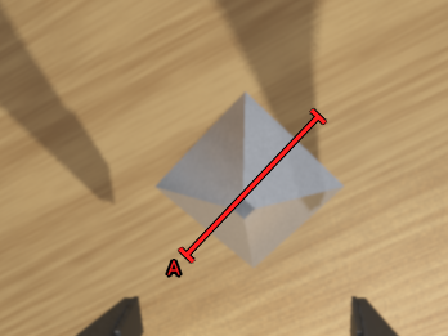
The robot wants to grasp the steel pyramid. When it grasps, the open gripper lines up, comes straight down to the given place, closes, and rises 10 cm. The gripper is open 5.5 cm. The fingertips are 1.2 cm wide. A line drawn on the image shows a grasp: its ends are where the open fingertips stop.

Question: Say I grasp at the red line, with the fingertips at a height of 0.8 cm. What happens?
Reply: It slips out of the fingers as they lift.
